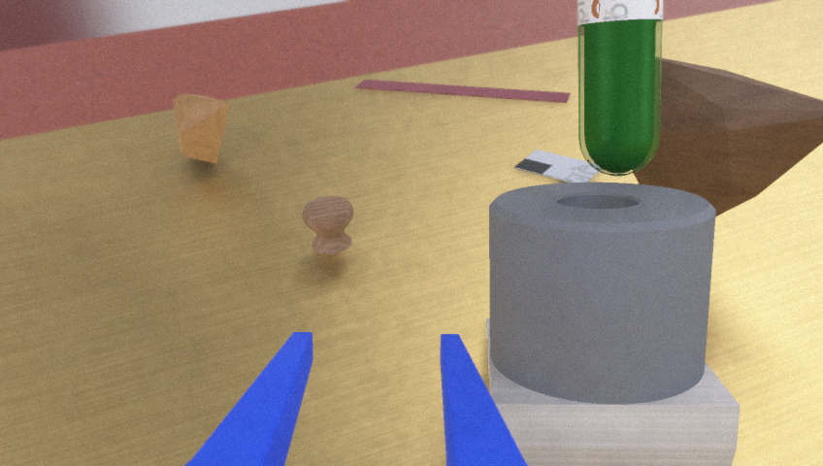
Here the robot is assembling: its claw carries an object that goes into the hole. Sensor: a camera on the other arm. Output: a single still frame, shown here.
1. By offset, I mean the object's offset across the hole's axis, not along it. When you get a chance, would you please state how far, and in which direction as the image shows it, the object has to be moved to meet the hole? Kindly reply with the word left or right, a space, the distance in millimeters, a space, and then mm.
left 5.8 mm

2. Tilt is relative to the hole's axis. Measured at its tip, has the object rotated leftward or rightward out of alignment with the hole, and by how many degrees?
Rightward, 1.6°
